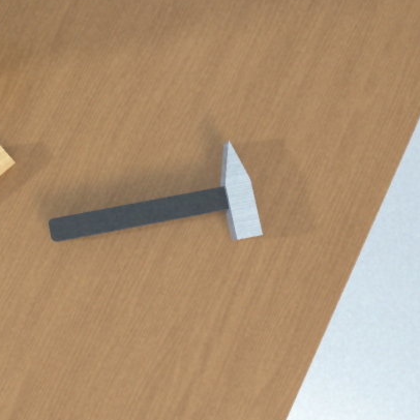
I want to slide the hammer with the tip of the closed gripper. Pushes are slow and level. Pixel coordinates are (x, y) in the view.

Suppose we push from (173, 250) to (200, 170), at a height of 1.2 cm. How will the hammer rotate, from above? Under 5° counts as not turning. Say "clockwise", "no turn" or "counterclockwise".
clockwise
